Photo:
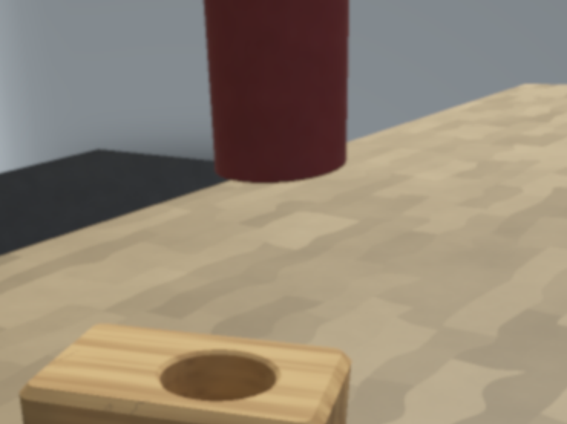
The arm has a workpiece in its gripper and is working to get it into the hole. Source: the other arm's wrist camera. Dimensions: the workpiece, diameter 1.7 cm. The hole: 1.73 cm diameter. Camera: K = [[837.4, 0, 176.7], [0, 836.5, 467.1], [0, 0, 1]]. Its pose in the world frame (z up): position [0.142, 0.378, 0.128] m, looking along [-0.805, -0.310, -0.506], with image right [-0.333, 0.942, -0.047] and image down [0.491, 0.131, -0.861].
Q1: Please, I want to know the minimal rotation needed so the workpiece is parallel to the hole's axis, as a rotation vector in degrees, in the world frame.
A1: [-2, -5, 0]

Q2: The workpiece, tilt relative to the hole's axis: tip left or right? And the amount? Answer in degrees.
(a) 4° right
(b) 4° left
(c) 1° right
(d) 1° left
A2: a

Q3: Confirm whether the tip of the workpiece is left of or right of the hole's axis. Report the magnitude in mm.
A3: right, 8 mm

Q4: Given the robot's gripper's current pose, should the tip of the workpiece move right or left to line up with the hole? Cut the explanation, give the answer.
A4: left

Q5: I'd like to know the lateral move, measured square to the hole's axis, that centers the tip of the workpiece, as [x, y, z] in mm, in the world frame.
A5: [3.4, -7.5, 0.2]

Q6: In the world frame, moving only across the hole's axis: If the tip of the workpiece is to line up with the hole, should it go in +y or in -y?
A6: -y

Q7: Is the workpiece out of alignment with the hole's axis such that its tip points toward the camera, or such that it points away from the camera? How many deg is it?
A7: away, 4°

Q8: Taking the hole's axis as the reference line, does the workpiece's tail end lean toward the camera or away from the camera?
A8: toward

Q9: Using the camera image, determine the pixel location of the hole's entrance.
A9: [217, 373]

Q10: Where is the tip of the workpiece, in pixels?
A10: [280, 163]

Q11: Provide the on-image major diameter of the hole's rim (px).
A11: 117 px

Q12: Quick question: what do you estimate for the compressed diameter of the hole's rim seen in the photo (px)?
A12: 49 px

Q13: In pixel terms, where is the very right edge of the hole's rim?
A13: [276, 374]

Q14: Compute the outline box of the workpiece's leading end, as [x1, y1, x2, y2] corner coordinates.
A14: [215, 146, 346, 183]

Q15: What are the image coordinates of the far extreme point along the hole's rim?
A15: [219, 350]

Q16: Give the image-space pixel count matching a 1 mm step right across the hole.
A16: 6.8

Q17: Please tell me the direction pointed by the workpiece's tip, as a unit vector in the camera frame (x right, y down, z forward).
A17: [0.10, 0.82, 0.56]

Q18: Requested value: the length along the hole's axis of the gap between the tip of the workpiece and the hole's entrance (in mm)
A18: 29 mm

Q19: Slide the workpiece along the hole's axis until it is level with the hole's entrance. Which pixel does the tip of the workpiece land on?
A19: [273, 370]
